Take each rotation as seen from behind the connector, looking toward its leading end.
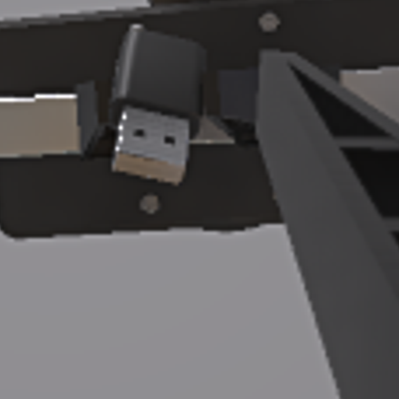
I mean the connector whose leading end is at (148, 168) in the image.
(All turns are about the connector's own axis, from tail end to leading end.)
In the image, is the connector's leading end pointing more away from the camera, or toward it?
Toward
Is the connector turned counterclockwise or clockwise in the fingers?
Counterclockwise
